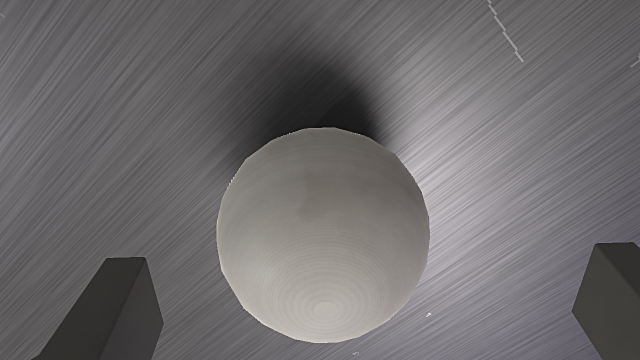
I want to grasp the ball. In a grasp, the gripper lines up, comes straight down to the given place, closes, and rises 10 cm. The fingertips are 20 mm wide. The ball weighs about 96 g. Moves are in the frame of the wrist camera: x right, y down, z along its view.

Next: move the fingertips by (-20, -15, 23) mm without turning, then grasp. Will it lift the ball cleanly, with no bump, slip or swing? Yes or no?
No
